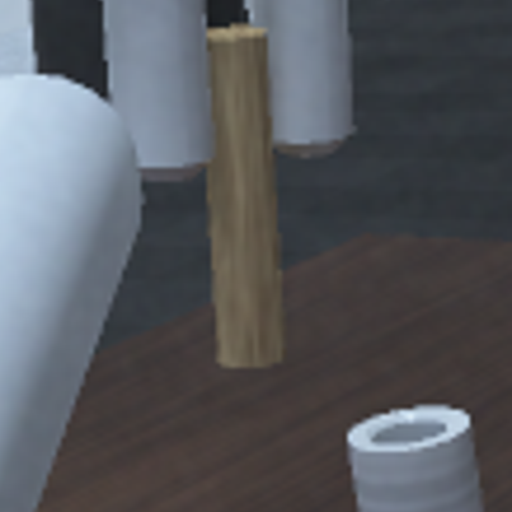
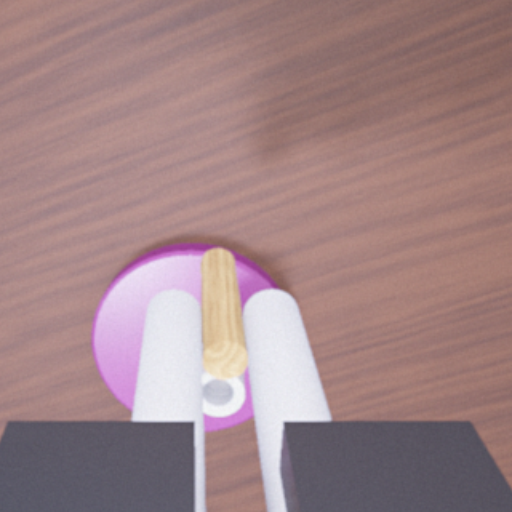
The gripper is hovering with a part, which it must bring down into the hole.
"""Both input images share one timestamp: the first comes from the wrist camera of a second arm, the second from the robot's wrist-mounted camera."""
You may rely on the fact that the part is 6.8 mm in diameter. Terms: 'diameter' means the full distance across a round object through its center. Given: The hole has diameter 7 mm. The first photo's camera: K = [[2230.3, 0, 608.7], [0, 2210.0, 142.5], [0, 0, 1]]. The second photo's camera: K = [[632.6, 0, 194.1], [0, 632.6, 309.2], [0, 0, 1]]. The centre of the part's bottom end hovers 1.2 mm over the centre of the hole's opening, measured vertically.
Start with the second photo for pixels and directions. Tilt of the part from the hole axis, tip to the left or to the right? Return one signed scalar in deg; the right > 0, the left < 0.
-5
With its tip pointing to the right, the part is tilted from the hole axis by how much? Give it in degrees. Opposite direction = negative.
-5
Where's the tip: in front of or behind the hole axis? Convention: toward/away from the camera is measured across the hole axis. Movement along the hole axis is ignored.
in front
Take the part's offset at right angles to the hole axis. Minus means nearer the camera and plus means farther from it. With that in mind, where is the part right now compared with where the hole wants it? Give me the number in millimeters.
-29.9 mm
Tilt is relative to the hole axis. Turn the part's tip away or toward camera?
away
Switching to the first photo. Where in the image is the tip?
(252, 357)
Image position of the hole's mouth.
(408, 429)
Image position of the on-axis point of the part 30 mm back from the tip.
(233, 70)
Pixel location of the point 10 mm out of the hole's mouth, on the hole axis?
(392, 325)
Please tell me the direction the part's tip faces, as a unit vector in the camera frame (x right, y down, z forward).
[0.02, 0.97, 0.23]
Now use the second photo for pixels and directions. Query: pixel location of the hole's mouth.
(218, 393)
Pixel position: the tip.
(217, 264)
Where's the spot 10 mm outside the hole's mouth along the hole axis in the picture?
(215, 420)
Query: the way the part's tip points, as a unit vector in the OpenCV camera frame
[0.00, -0.48, 0.88]
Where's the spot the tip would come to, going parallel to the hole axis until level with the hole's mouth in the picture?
(217, 262)
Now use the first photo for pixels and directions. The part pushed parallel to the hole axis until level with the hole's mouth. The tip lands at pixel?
(254, 368)
